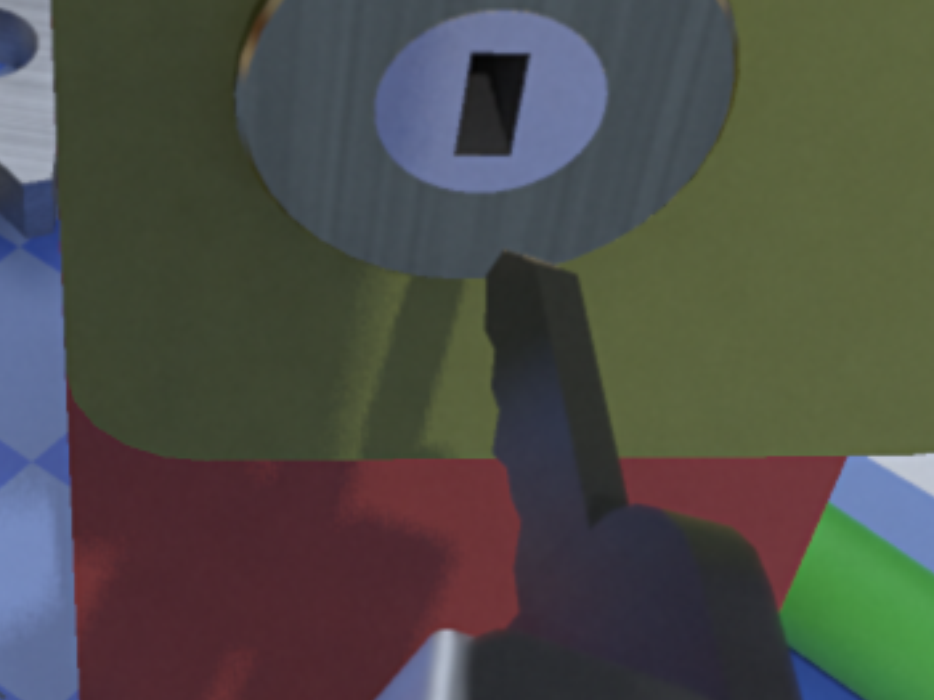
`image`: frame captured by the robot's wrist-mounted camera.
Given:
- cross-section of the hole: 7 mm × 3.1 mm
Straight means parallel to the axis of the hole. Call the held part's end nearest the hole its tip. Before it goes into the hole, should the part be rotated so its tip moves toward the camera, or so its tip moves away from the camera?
It should be rotated so its tip moves toward the camera.
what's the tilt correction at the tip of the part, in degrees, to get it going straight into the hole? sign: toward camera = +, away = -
+1.7°
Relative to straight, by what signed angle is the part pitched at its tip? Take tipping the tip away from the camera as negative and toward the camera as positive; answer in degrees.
-1.7°
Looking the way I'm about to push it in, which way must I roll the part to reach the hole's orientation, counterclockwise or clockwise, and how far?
Counterclockwise, 20.5°.
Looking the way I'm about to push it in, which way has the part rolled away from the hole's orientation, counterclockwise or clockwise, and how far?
Clockwise, 20.5°.
